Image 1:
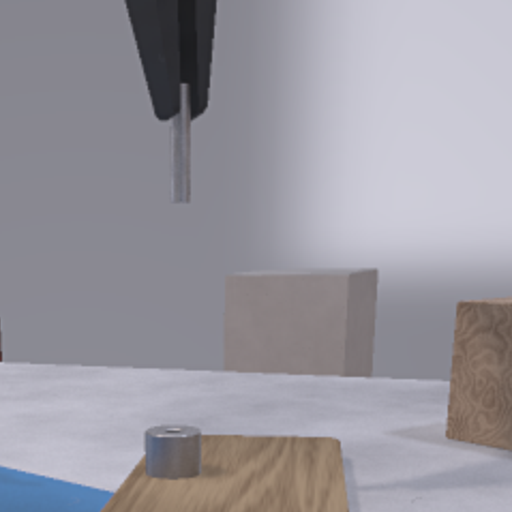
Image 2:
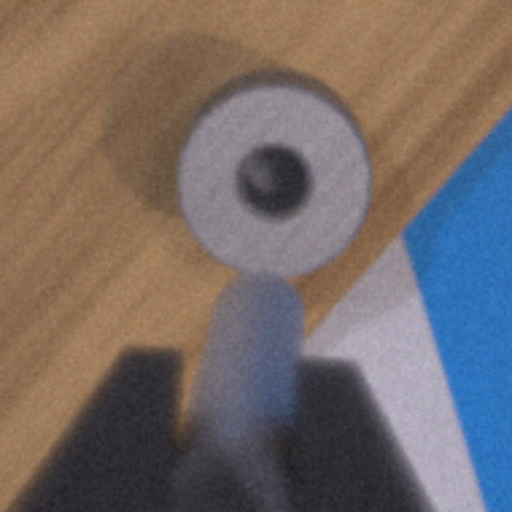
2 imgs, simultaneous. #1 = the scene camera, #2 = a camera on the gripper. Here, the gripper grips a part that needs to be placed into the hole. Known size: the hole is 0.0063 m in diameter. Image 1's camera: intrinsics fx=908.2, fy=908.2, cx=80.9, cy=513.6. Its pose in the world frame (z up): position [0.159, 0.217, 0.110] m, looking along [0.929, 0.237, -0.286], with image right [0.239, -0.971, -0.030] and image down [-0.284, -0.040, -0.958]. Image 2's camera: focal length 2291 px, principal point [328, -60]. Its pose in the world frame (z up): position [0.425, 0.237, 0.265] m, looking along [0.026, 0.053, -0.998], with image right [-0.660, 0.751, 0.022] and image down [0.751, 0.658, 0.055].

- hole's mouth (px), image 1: [173, 430]
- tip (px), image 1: [180, 202]
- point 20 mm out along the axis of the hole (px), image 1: [173, 369]
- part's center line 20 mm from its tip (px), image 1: [180, 132]
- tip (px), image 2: [258, 316]
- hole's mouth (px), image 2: [274, 182]
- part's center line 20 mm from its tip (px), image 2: [241, 414]
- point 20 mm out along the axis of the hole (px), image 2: [274, 219]
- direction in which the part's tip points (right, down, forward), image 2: [0.02, -0.11, 0.99]
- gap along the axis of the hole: 7.07 cm
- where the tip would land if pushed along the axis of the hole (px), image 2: [264, 153]
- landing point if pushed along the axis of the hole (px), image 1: [180, 431]

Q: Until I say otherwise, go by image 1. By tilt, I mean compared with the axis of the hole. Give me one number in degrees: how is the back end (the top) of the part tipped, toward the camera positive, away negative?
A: -3.7°

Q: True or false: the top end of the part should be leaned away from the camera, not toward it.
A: False

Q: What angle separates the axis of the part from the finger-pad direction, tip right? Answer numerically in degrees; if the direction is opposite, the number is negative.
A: -2.0

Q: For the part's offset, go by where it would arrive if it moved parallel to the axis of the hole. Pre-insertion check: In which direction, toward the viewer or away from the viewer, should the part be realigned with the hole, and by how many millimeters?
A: Away from the viewer, 1.8 mm

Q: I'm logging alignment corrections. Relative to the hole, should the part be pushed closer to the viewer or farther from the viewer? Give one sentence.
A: It should be pushed farther from the viewer.

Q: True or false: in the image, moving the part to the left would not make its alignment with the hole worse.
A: True

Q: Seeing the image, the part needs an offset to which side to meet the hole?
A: The left
